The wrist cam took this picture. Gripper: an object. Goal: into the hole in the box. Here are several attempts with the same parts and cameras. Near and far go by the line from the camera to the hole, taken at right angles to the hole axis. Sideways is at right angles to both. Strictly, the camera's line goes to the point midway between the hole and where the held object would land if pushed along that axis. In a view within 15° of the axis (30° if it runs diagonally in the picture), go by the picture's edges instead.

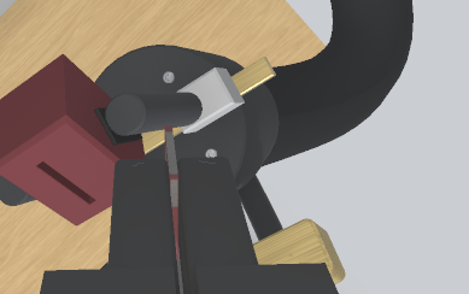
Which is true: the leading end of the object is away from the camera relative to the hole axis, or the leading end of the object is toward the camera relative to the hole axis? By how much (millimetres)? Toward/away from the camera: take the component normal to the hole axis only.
Toward, 14 mm
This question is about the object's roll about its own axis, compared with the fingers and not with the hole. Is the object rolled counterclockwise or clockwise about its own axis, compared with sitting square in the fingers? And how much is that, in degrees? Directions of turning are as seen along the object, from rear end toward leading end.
0°
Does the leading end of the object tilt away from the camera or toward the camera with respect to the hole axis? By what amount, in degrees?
Away, 20°
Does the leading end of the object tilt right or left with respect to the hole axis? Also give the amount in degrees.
Right, 5°
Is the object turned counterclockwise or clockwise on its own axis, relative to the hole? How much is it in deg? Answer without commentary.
Clockwise, 36°
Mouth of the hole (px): [67, 184]
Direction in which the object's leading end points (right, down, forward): [-0.02, -0.51, 0.86]

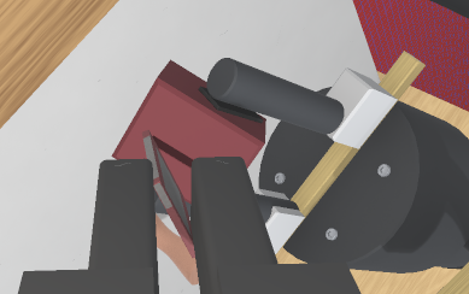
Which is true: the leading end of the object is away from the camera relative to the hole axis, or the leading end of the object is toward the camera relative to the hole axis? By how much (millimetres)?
Toward, 5 mm
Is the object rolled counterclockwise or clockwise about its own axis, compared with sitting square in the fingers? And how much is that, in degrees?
Counterclockwise, 24°
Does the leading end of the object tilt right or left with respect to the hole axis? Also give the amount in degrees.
Left, 16°
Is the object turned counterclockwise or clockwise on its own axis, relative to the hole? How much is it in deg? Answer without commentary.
Clockwise, 35°
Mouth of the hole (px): [183, 158]
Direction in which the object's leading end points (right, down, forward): [-0.09, -0.49, 0.86]
